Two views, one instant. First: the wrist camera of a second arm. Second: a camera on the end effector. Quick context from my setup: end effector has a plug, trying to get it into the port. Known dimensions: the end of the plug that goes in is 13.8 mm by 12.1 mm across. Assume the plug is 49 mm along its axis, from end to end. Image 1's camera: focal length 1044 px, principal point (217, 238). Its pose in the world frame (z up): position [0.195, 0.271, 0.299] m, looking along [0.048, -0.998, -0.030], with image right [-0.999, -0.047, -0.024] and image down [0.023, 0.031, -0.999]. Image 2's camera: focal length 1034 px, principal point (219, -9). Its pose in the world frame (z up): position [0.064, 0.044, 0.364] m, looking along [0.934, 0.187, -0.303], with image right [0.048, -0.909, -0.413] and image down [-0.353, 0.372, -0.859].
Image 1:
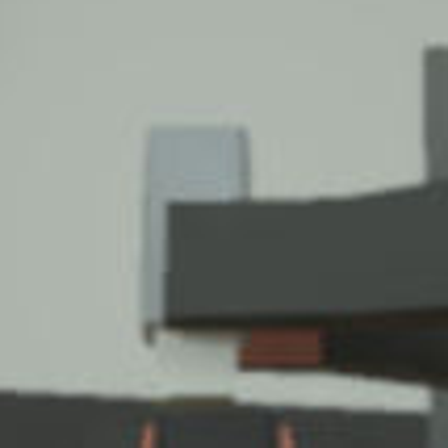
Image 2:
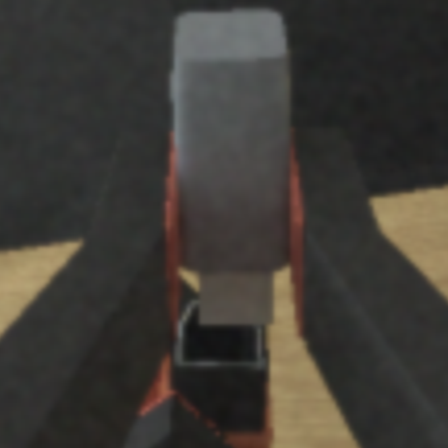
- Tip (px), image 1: (195, 402)
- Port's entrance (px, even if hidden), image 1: (217, 423)
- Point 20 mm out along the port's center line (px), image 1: (217, 311)
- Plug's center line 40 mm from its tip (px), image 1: (197, 189)
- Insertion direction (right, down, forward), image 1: [0.00, 0.90, -0.43]
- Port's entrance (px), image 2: (219, 333)
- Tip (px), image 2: (236, 298)
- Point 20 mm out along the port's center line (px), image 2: (225, 232)
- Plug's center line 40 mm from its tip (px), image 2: (231, 87)
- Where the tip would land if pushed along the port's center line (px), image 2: (234, 319)
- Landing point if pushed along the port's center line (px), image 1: (195, 427)
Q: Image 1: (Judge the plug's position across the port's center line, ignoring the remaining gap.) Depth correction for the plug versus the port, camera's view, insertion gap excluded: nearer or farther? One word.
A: nearer
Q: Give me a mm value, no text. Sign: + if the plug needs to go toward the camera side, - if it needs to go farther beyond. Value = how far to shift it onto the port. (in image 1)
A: 2.7
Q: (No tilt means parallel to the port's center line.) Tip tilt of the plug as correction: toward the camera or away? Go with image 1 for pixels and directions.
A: As correction, the tip should be tilted 4° toward the camera.
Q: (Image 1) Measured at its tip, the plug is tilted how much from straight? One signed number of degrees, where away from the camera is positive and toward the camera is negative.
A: +4°
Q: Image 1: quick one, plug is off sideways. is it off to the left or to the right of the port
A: to the left
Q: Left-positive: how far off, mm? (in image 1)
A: 3.8 mm
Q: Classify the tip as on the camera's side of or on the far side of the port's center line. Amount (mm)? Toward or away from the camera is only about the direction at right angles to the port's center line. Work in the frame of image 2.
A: Far side, 3.9 mm
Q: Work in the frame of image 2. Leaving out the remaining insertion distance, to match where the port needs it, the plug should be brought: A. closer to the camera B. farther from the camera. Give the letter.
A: A
